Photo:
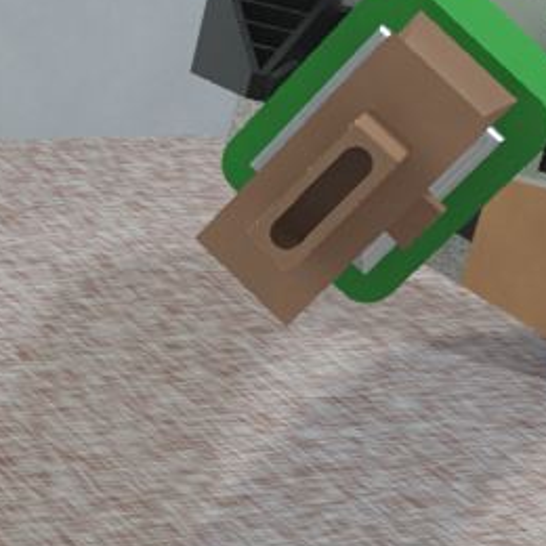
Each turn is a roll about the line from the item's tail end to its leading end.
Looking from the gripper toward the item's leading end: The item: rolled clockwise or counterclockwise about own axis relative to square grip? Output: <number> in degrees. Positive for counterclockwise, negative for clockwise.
29
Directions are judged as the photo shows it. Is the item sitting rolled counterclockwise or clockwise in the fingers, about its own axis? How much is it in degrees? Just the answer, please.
Clockwise, 29°
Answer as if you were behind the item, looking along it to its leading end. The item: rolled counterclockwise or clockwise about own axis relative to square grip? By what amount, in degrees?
Counterclockwise, 29°
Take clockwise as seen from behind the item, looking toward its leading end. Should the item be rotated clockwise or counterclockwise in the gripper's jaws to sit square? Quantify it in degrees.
Clockwise, 29°
